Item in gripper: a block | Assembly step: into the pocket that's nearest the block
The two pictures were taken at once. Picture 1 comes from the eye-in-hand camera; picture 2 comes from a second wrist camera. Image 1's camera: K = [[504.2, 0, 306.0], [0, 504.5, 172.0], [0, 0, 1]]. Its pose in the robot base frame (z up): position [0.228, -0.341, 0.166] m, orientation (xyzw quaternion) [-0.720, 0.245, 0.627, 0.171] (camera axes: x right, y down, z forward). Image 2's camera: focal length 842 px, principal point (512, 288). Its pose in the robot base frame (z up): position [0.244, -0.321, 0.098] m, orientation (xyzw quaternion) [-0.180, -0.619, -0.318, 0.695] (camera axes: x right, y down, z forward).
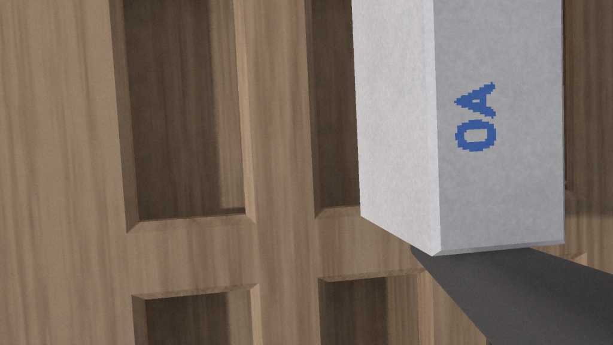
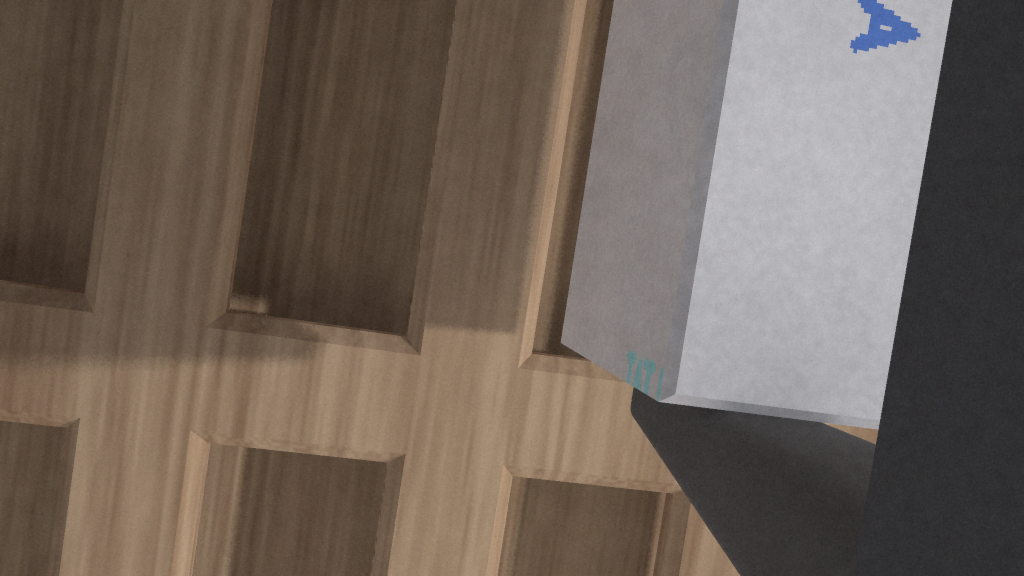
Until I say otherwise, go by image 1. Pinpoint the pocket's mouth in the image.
(368, 85)
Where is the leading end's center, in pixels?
(400, 85)
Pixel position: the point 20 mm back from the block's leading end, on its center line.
(443, 72)
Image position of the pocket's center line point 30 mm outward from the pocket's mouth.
(418, 67)
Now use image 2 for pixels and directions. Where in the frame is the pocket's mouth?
(649, 167)
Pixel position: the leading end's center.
(669, 142)
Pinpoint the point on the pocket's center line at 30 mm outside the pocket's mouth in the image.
(743, 146)
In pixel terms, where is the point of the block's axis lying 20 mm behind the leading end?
(740, 121)
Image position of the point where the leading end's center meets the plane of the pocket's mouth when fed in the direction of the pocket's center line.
(633, 153)
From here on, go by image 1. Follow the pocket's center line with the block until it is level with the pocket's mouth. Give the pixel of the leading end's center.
(379, 91)
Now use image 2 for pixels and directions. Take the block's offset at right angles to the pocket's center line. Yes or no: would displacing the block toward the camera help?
No
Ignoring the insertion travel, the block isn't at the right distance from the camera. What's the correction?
Move it farther from the camera.
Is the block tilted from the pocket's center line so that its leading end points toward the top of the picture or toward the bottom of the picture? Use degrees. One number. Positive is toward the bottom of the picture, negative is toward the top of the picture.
0
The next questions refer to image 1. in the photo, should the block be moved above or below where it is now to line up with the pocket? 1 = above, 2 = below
1
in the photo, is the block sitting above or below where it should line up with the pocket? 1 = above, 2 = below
2
